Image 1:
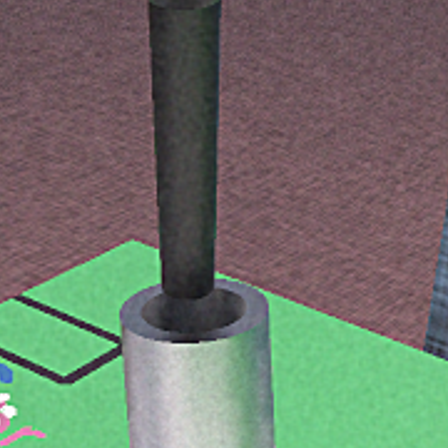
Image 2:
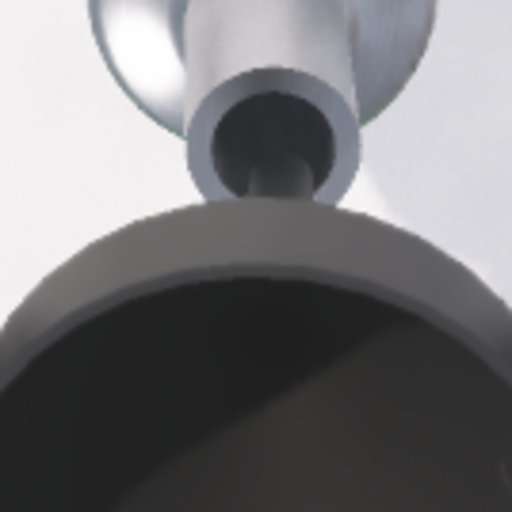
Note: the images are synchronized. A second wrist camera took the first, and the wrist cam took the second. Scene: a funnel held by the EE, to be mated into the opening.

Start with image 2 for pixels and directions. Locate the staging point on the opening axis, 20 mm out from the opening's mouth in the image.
[281, 270]
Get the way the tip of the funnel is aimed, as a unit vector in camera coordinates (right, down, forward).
[0.00, -0.59, 0.80]
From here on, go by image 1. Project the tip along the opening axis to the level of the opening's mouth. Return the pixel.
[188, 300]
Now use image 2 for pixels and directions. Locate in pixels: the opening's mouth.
[273, 150]
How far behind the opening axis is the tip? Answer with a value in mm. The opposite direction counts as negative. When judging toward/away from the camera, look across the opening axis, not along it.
2.1
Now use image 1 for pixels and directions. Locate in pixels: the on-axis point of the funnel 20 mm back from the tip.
[185, 114]
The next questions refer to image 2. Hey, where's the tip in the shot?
[281, 182]
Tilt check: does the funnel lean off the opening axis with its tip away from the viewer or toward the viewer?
Away
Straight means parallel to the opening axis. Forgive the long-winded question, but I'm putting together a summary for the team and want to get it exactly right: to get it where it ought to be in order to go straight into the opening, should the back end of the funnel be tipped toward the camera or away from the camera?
Away
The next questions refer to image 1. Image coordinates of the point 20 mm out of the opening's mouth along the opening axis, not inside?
[182, 126]
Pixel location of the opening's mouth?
[194, 309]
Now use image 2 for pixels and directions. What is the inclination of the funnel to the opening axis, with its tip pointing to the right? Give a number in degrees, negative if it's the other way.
3
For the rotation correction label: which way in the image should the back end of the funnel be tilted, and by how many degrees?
Right, 3°
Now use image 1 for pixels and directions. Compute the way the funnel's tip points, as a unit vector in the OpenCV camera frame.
[0.00, 0.91, 0.42]
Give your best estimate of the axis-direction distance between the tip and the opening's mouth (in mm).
1.7
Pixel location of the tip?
[188, 285]
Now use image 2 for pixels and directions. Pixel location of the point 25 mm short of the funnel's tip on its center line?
[275, 296]
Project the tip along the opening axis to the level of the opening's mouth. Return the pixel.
[280, 172]
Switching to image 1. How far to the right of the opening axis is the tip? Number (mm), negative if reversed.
-0.5
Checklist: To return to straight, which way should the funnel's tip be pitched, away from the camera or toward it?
The tip should be pitched 9° toward the camera.
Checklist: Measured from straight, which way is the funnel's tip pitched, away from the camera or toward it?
The tip is pitched 9° away from the camera.
